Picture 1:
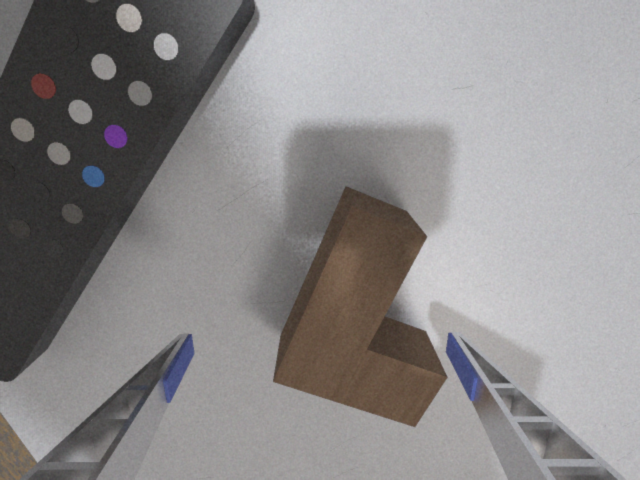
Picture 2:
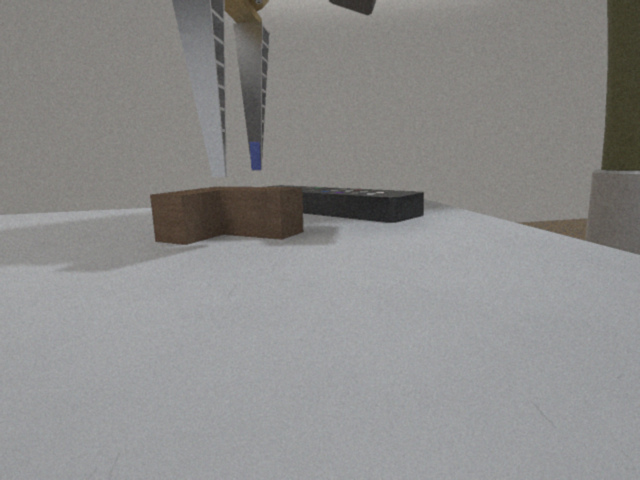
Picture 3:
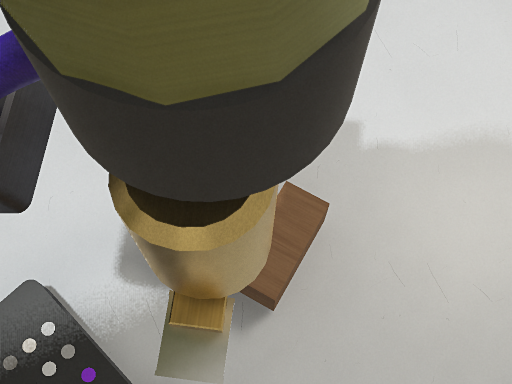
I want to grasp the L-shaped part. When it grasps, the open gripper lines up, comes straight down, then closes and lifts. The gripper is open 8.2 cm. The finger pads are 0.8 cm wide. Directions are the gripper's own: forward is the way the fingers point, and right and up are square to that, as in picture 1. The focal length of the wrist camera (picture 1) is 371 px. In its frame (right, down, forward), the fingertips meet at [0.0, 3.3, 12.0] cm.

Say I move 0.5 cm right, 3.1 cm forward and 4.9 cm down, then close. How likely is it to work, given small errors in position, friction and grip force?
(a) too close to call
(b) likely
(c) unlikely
c
